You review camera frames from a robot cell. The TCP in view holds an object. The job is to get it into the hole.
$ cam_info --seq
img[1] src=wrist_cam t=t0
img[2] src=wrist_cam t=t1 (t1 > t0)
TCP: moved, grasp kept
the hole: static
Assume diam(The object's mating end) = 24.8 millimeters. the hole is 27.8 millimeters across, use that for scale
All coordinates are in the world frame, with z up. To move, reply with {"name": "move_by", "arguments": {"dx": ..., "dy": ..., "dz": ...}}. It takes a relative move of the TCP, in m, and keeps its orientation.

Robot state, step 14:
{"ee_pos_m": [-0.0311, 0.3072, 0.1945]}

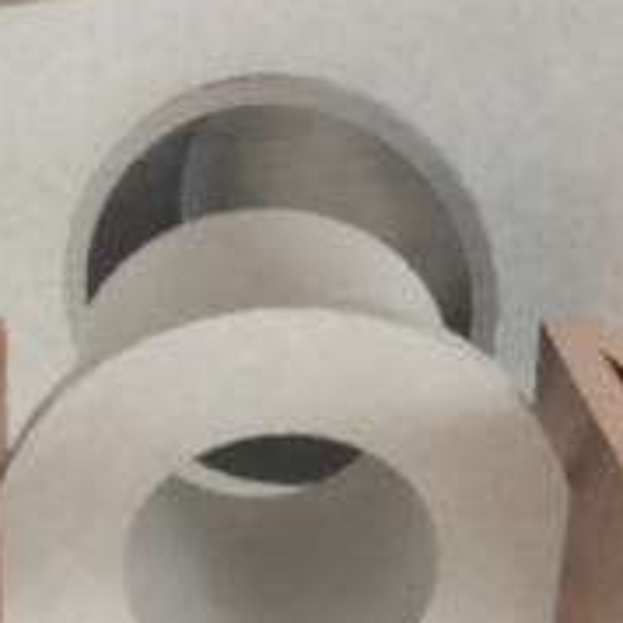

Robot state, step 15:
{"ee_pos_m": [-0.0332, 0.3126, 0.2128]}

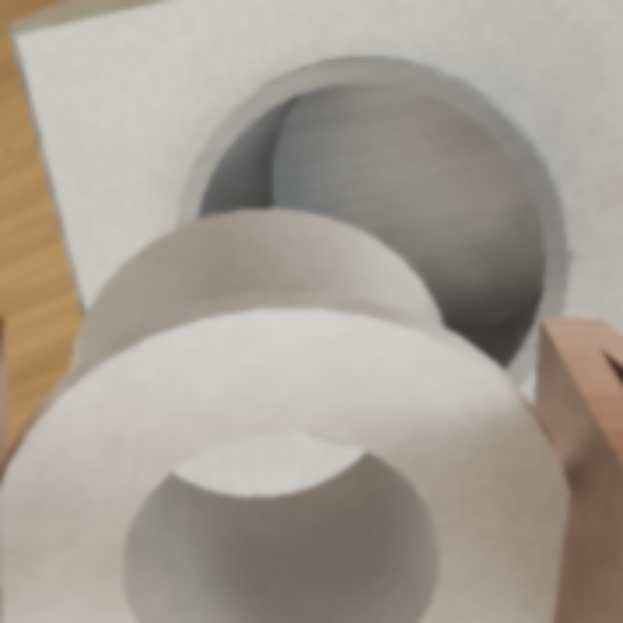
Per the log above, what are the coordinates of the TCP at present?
[-0.0332, 0.3126, 0.2128]

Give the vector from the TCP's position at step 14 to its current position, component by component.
[-0.0021, 0.0054, 0.0183]
